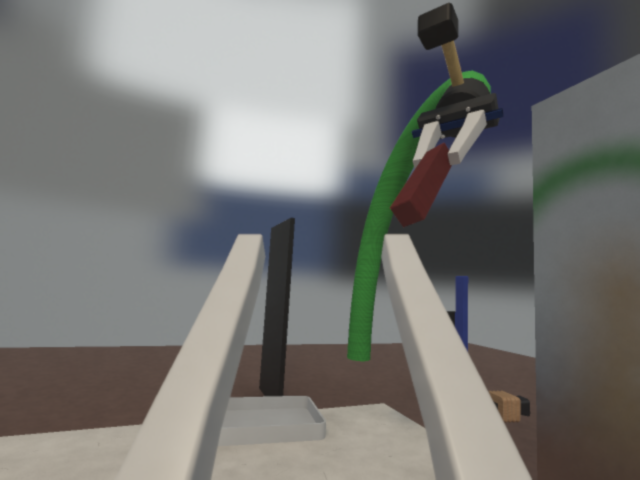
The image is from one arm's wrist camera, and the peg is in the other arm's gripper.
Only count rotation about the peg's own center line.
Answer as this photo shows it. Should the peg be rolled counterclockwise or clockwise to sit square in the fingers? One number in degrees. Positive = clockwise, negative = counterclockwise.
17
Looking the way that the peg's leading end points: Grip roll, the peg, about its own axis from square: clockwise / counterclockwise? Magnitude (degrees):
clockwise, 17°
